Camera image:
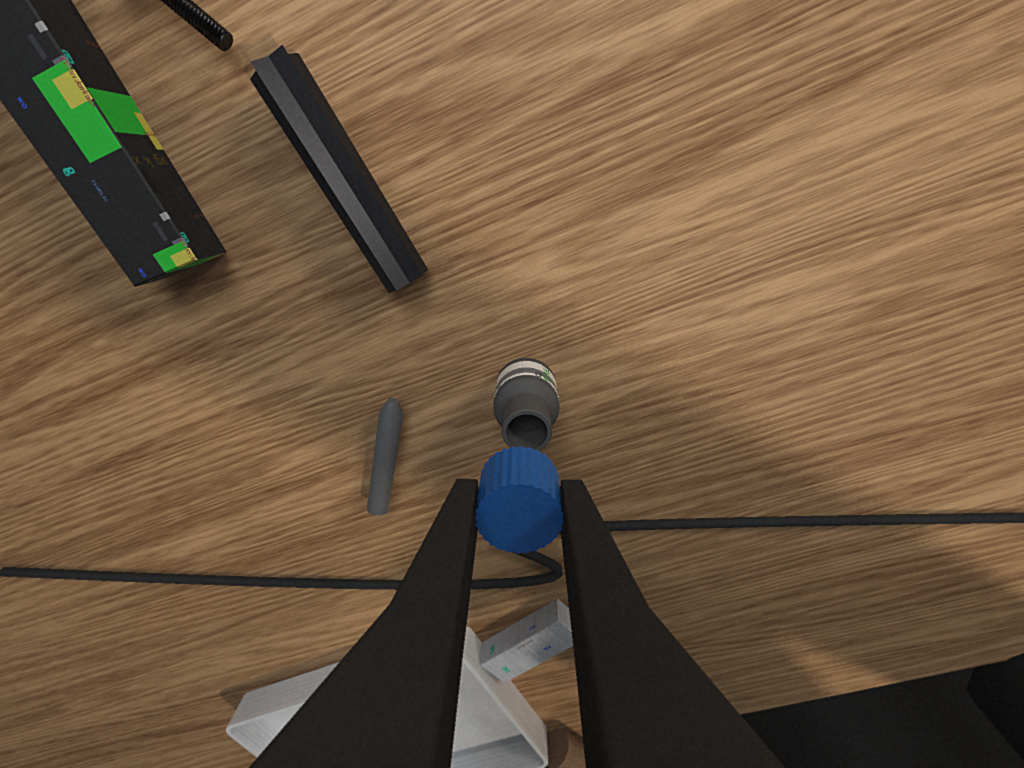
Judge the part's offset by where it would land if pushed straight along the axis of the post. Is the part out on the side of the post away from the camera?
Yes

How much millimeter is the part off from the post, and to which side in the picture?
3 mm to the left

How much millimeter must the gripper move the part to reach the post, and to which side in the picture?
3 mm to the right
